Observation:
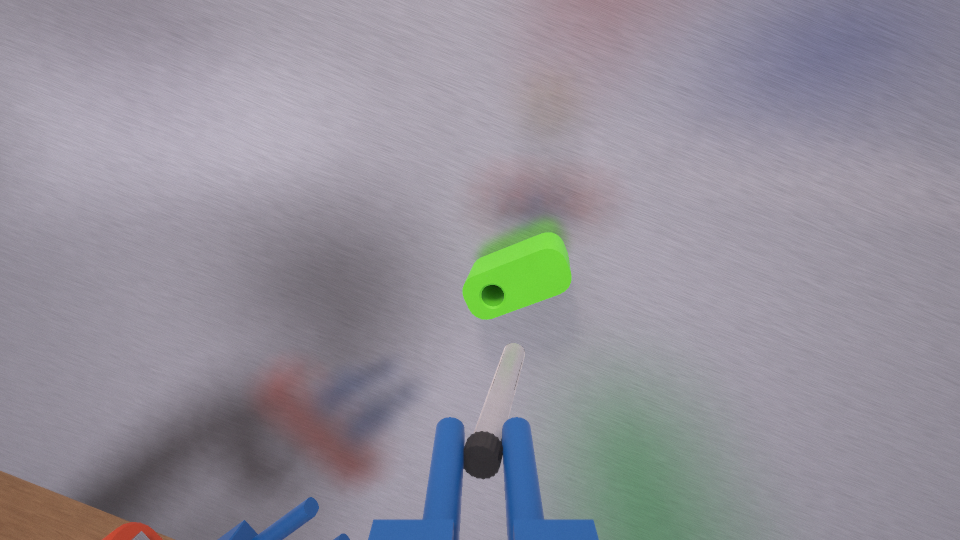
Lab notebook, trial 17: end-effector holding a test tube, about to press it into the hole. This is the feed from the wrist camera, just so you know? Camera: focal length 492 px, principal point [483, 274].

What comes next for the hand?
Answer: Tilt the test tube's tail end 5° to the right, pivoting on its tip. Shift the test tube 17.2 mm to the left. Then guide it straight in.
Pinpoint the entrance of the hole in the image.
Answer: [492, 296]
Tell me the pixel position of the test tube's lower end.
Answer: [514, 352]
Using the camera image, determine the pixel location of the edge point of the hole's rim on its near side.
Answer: [494, 285]
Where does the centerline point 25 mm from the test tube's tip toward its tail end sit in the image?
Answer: [506, 379]
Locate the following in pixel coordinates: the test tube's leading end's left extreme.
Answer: [504, 349]
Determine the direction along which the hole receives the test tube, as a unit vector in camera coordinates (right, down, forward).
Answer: [0.12, -0.32, 0.94]
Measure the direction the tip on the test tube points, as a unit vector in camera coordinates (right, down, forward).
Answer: [0.20, -0.31, 0.93]
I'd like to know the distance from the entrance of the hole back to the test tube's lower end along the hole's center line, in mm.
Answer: 60.5
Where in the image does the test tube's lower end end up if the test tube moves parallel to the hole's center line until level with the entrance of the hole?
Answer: [520, 304]
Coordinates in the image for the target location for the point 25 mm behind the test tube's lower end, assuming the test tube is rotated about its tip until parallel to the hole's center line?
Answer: [510, 379]
